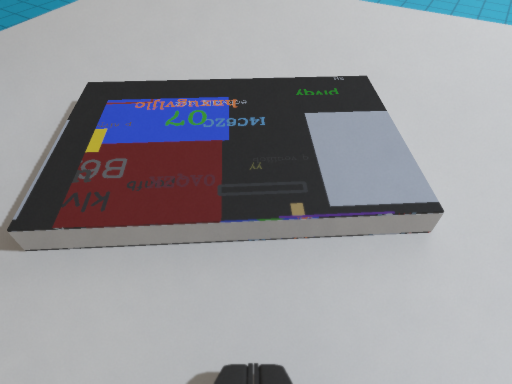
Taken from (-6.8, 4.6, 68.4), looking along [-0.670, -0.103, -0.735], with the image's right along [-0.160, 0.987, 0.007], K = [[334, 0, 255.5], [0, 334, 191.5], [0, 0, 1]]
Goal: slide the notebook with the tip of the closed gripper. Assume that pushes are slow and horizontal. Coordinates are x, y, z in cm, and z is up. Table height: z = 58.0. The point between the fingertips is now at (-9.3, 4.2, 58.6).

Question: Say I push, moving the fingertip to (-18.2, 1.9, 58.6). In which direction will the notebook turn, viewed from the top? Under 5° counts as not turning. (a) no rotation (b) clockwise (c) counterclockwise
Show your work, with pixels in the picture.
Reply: The push goes from (253, 370) to (235, 148).
In the picture, it goes mostly up.
The center of mass is at (231, 145).
The push's line passes through the center of mass.
Pushing up, through the center of mass, slides it with almost no turn.
Answer: a

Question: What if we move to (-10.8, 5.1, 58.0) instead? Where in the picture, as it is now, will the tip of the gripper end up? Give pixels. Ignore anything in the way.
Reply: (290, 326)
